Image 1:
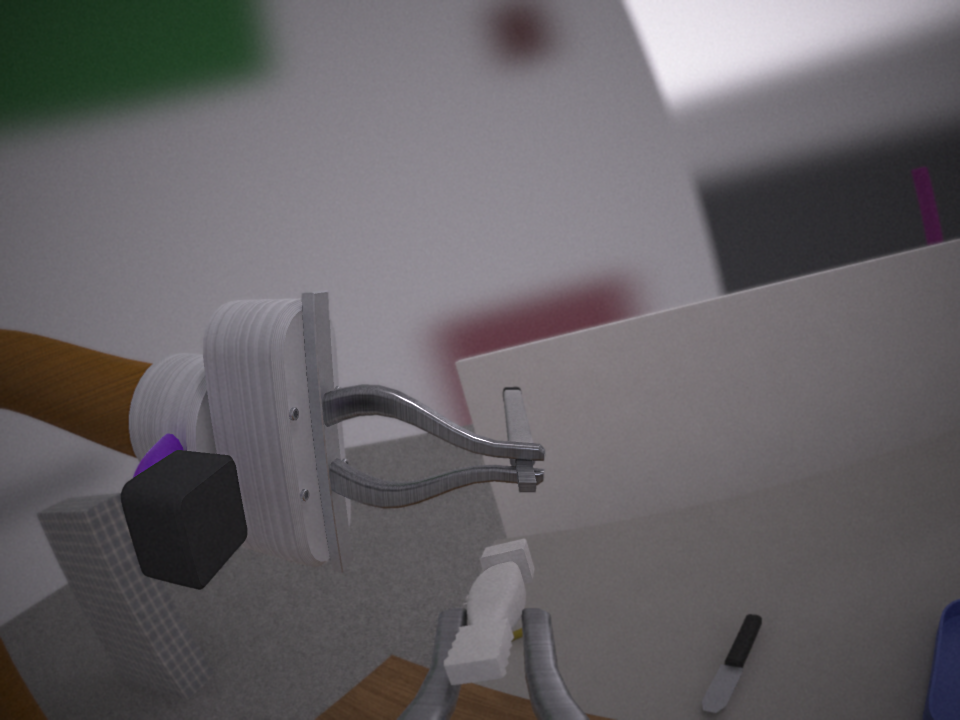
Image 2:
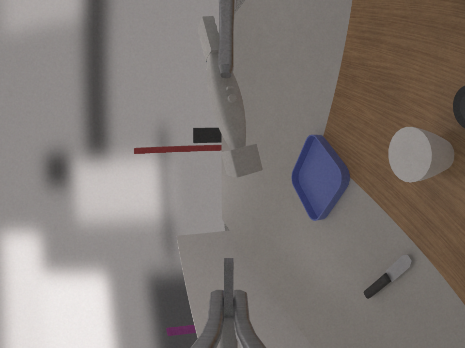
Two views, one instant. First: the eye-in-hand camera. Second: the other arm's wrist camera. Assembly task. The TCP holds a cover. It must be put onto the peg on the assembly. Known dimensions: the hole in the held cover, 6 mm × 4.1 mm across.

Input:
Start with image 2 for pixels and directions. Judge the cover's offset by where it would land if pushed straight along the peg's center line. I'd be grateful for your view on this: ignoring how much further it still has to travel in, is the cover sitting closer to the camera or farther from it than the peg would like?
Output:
closer
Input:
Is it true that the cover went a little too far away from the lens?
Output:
No
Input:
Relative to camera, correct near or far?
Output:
Far
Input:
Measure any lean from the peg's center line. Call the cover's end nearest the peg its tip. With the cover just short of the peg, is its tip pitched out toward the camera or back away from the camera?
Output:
Back away from the camera
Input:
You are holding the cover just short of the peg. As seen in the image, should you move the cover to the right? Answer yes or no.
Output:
No
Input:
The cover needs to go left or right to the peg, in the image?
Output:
Left
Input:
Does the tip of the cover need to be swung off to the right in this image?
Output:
No.
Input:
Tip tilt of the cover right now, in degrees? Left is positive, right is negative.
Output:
-14°
